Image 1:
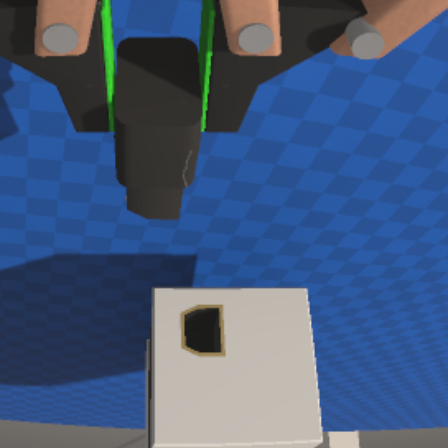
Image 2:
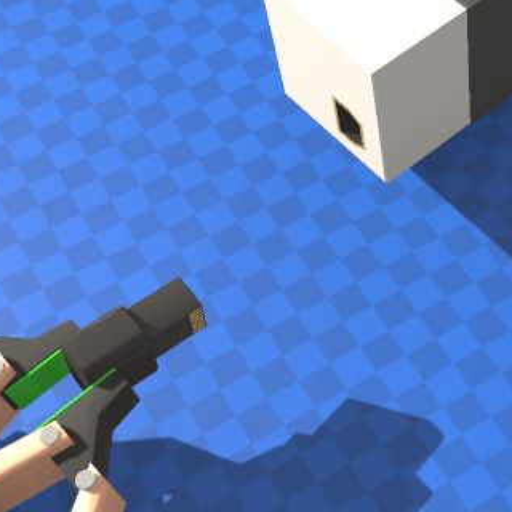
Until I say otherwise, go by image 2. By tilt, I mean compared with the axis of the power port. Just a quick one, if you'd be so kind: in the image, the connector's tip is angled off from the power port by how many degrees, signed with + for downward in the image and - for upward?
+4°
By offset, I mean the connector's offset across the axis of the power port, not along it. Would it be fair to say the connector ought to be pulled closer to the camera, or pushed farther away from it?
pushed
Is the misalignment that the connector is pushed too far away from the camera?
No
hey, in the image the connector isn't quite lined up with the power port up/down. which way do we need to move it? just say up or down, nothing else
up
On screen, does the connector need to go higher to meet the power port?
Yes
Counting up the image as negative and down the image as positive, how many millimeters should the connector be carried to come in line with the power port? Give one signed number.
-14.8 mm
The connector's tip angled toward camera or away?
away
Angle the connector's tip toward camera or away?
toward
